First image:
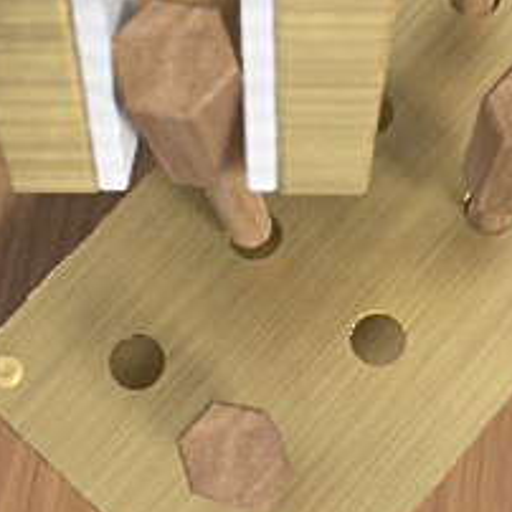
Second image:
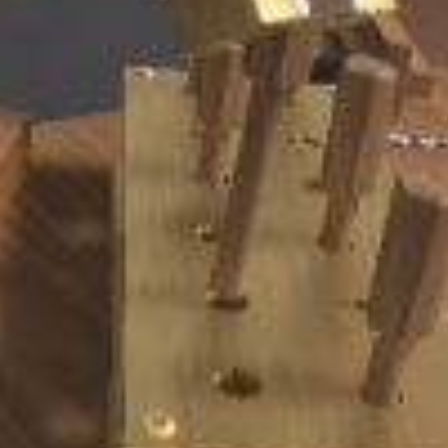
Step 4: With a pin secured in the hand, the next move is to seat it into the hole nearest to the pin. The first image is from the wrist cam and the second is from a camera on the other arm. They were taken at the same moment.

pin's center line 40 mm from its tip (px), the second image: (271, 82)
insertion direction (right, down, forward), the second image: [-0.09, 0.78, 0.62]
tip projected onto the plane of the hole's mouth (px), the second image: (224, 300)
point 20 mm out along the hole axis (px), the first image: (240, 189)
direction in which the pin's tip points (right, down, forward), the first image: [0.06, 0.17, 0.98]
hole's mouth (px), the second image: (227, 300)
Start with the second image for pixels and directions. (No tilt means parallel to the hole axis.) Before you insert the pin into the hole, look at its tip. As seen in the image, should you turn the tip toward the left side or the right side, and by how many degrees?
The right side, 3 degrees
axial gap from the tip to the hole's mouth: 0.0024 m
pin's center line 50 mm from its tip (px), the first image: (198, 116)
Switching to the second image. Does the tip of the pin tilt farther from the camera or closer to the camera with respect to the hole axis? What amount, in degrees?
farther, 3 degrees
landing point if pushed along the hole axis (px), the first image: (251, 231)
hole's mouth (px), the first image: (255, 233)
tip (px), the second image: (225, 288)
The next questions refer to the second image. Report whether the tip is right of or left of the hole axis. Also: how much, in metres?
left, 0.0006 m
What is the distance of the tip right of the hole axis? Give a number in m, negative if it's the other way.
-0.0006
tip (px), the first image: (250, 226)
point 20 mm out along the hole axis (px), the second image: (243, 199)
